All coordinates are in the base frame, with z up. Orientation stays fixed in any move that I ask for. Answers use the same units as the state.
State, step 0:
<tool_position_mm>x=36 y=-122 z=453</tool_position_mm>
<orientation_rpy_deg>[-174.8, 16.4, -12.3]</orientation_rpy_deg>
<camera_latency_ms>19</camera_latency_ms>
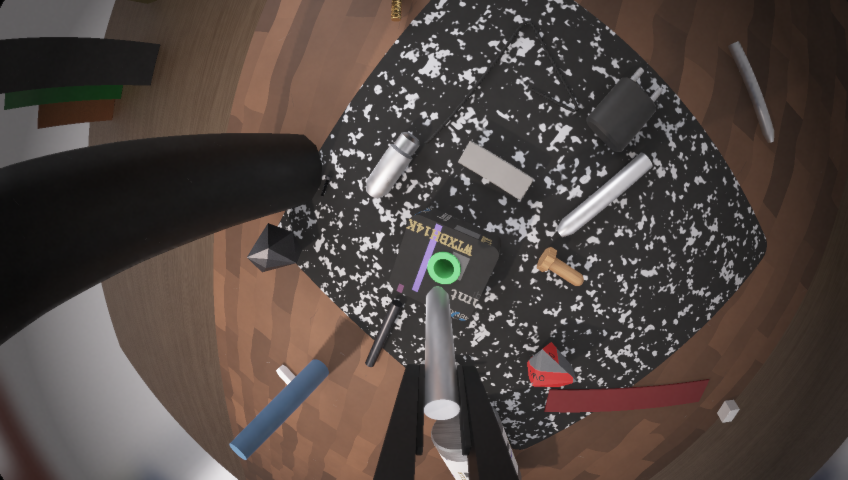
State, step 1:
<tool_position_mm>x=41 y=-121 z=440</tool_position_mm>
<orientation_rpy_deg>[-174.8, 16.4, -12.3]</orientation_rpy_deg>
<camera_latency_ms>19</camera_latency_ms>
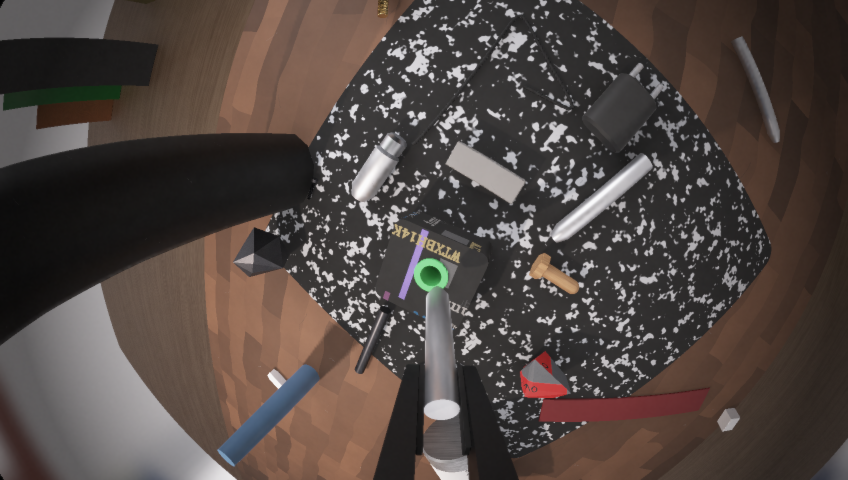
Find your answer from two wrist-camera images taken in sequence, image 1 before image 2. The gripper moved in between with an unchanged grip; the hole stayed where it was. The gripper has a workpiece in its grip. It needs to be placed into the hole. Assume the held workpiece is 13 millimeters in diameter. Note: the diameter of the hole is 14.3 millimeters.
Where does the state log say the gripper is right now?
x=41 y=-121 z=440
